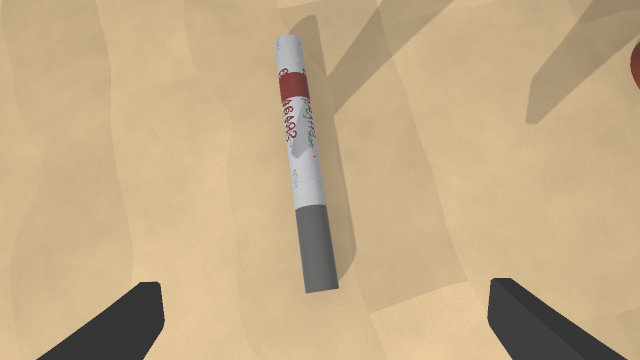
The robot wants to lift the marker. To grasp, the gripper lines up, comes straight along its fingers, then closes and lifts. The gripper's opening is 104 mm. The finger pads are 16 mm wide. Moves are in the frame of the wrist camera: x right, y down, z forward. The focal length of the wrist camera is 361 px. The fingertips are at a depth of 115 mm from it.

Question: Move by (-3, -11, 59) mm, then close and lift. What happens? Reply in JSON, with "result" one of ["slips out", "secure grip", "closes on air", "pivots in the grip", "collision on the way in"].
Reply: {"result": "secure grip"}

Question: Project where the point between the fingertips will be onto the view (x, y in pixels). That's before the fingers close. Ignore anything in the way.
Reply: (316, 236)
